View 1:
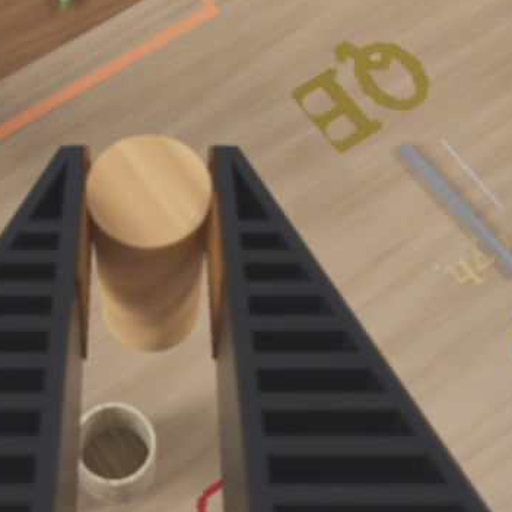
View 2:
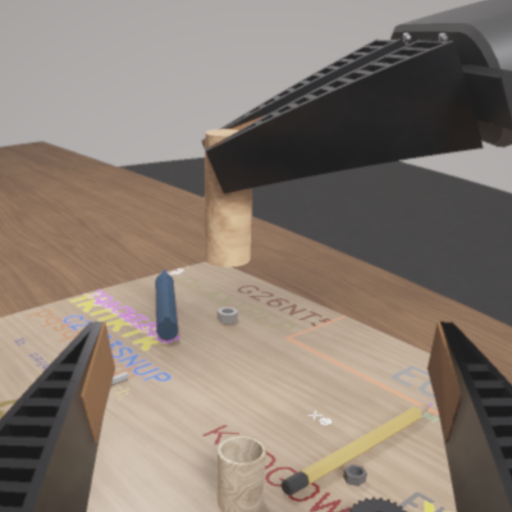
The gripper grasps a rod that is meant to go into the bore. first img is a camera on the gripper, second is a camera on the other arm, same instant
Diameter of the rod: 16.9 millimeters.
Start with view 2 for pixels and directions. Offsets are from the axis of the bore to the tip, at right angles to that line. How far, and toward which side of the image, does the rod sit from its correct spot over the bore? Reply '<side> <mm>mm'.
left 7.8mm
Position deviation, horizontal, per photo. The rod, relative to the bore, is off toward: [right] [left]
Left
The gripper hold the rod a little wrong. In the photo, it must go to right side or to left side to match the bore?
Right side
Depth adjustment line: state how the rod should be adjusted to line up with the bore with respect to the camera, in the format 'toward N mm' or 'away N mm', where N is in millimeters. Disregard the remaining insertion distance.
toward 7.4 mm
